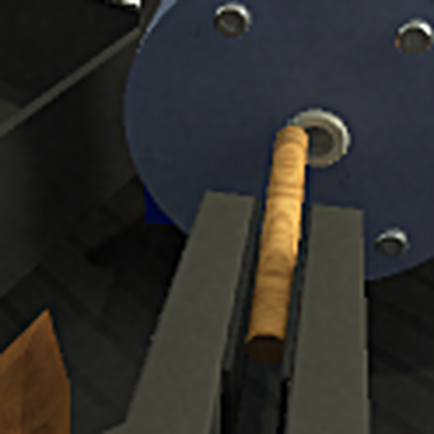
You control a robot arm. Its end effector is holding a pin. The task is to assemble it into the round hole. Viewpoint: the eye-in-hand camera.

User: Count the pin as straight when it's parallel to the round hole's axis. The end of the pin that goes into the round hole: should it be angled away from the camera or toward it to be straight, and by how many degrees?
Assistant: Toward the camera, 2.9°
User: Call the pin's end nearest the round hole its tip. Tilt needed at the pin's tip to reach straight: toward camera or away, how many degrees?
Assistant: Toward, 2.9°
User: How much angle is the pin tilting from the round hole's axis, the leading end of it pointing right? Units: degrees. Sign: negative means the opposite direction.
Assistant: -1.4
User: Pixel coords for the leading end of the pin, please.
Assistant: x=291, y=139
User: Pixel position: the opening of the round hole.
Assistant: x=315, y=141
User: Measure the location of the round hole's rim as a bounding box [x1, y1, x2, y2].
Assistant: [297, 126, 334, 157]
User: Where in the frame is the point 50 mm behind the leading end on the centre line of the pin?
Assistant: x=269, y=329
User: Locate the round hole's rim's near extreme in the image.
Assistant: x=318, y=126
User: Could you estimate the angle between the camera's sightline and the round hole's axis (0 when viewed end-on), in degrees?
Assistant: 33.5°
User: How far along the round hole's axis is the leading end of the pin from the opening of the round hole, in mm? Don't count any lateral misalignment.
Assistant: 0.3 mm
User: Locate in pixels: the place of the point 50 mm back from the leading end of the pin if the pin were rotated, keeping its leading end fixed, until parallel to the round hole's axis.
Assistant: x=258, y=341
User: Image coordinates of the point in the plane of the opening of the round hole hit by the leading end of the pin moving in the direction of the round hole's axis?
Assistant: x=292, y=138
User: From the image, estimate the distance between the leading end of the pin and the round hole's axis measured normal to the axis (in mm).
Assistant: 4.1 mm
